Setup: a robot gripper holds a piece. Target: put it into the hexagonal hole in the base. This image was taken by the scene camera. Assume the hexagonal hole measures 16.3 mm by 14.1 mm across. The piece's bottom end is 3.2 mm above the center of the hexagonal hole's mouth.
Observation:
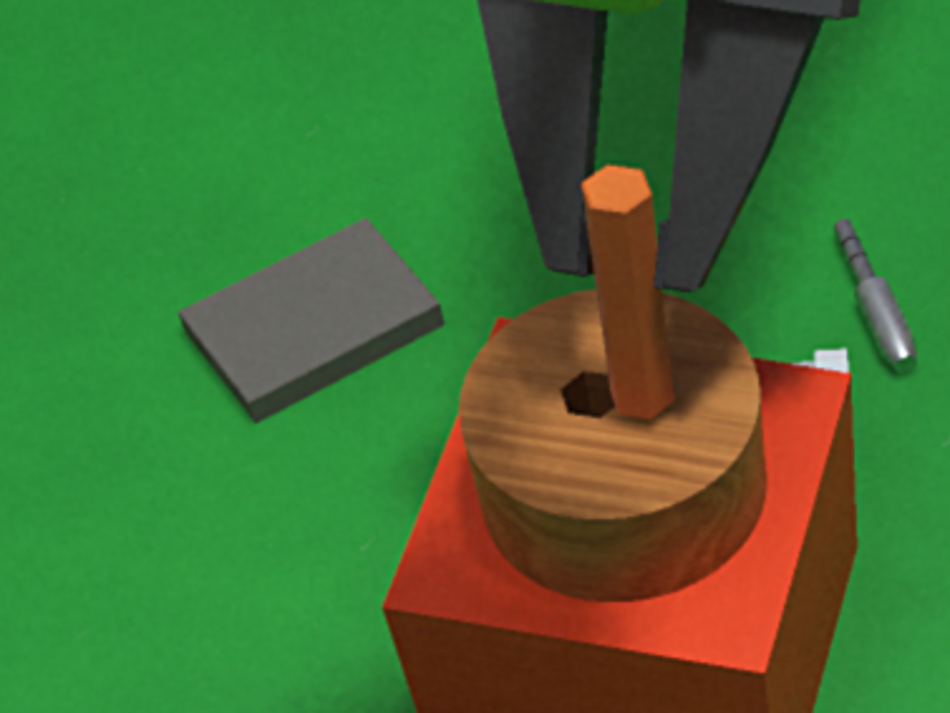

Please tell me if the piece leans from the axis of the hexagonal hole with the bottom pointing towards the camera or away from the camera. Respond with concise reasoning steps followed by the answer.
If it were straight, the piece would be seen about 41° from end-on
It's seen about 43° from end-on
Its top leans 43 - 41 = 2° away from the camera, so its bottom points towards the camera
So: towards
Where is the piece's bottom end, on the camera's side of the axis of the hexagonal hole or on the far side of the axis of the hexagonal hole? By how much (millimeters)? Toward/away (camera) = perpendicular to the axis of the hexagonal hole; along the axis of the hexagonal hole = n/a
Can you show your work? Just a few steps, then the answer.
Bottom at (642, 397), hexagonal hole at (591, 394)
Gap along the axis ≈ 3.2 mm
Pushed straight in, it lands at (643, 406)
Its miss has a component of 19.2 px towards the camera
Scale that way ≈ 3.14 px/mm
Offset = 19.2 / 3.14 = 6.1 mm
So: 6.1 mm to the camera's side
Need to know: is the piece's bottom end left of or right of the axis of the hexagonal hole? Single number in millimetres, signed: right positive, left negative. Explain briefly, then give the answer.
Bottom at (642, 397), hexagonal hole at (591, 394)
Gap along the axis ≈ 3.2 mm
Pushed straight in, it lands at (643, 406)
Its miss has a component of 49.3 px right
Scale that way ≈ 4.12 px/mm
Offset = 49.3 / 4.12 = 12.0 mm
So: 12.0
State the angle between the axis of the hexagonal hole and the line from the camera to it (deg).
41
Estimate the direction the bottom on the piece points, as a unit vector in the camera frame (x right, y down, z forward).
[-0.01, 0.58, 0.81]
